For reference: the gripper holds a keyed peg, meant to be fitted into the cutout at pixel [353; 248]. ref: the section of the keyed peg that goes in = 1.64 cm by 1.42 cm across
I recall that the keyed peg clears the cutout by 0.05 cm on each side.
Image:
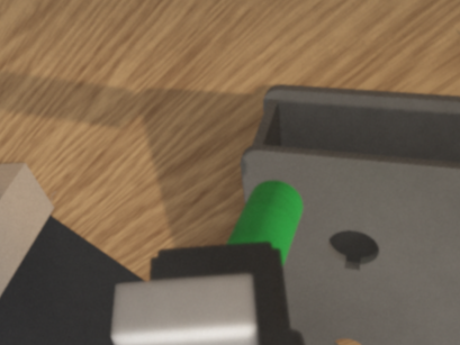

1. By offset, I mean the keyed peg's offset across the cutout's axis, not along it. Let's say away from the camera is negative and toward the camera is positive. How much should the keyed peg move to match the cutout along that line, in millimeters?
-24.8 mm
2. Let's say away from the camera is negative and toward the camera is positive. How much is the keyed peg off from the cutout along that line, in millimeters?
+24.8 mm
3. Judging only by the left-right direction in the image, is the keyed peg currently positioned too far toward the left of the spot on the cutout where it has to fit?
Yes
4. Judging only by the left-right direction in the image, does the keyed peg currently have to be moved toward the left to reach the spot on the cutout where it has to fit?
No
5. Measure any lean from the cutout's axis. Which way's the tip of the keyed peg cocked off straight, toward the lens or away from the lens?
Away
